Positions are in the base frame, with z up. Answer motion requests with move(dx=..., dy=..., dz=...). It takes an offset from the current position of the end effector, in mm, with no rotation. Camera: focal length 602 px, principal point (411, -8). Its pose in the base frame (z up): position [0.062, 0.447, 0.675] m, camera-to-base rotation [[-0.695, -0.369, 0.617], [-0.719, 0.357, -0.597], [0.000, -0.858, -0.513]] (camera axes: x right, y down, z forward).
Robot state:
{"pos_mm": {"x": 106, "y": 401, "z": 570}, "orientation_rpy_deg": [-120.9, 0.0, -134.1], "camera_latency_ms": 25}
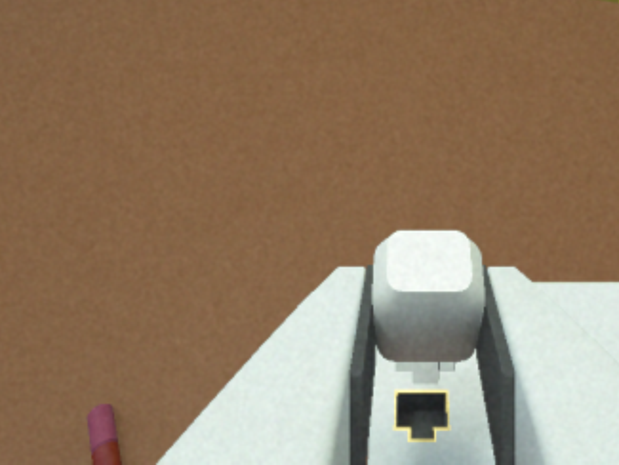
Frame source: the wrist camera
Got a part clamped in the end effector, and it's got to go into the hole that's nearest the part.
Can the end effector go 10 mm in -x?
move(dx=-10, dy=0, dz=0)
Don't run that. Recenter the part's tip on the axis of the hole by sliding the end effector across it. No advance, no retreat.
move(dx=0, dy=0, dz=0)
